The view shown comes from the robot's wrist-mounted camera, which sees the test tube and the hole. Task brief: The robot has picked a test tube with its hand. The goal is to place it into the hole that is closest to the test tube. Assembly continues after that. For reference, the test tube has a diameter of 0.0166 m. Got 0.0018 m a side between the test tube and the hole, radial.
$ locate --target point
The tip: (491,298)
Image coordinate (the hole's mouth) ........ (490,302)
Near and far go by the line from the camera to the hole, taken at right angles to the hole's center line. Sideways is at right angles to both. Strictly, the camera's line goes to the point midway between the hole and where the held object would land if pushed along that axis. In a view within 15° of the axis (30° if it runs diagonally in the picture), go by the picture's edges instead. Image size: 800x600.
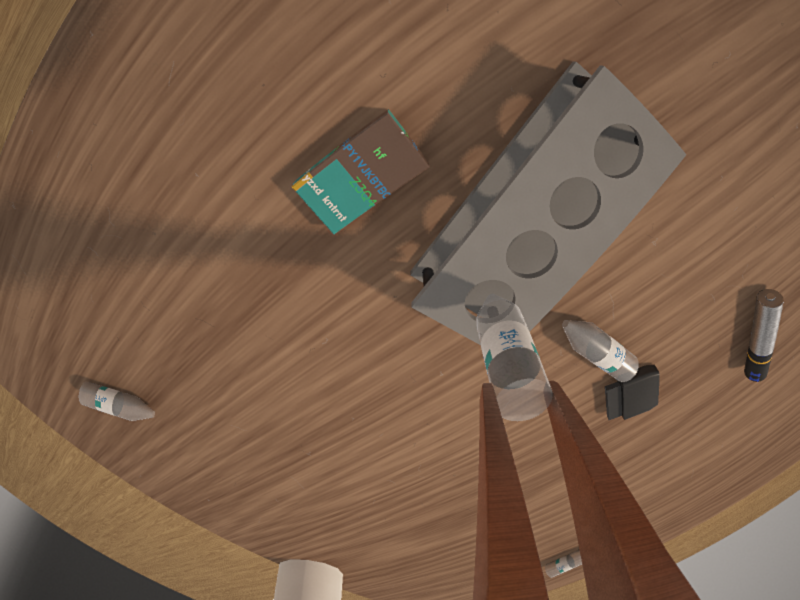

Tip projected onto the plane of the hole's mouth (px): (490,294)
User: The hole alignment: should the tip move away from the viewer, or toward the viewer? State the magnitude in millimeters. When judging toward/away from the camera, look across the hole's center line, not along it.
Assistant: Away, 3 mm
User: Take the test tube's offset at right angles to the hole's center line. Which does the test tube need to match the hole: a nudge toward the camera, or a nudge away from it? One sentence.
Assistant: It needs a nudge away from the camera.
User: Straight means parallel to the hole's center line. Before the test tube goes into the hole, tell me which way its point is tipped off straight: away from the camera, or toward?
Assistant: Away
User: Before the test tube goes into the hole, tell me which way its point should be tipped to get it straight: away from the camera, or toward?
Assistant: Toward
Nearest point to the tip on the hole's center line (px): (491,305)
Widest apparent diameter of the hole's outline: 52 px
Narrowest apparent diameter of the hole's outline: 42 px
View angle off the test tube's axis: 33°
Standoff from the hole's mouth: 2 mm
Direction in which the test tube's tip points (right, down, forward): [0.01, -0.52, 0.86]
